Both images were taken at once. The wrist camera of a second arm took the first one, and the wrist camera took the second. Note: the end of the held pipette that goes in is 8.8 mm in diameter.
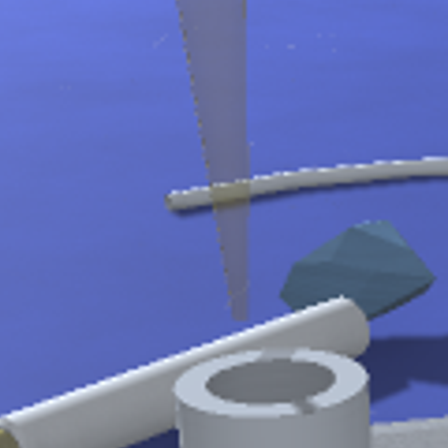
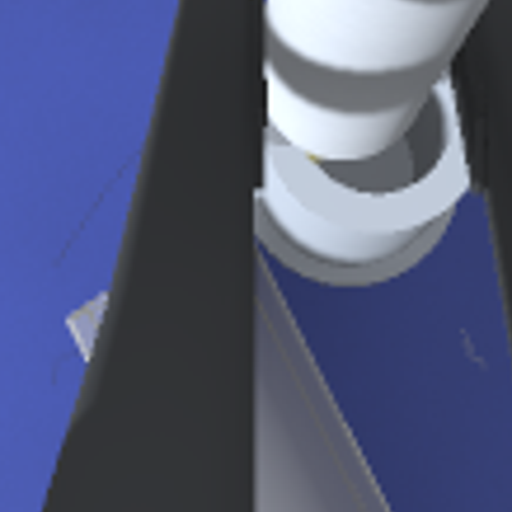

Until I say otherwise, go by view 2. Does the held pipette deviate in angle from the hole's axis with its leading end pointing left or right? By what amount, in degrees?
0°
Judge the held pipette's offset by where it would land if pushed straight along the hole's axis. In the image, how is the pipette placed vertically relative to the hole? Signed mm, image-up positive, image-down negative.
-4 mm
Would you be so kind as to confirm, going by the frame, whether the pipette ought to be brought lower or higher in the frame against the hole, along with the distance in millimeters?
Higher, 4 mm
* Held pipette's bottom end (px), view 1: [240, 318]
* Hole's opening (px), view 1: [271, 381]
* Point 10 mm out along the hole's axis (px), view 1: [264, 297]
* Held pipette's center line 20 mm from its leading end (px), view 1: [225, 147]
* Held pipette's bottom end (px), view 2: [315, 152]
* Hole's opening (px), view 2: [375, 114]
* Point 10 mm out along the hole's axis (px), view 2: [383, 99]
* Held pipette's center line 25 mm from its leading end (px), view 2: [328, 116]
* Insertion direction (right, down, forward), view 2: [-0.01, 0.32, 0.95]
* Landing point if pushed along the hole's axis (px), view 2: [313, 159]
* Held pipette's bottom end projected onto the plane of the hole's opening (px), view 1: [244, 363]
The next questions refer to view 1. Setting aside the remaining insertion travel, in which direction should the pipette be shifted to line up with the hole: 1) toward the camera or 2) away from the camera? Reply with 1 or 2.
1
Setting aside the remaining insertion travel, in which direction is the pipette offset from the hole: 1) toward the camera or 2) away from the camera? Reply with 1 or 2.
2
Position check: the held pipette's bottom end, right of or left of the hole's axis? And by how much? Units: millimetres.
3 mm left
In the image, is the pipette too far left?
Yes
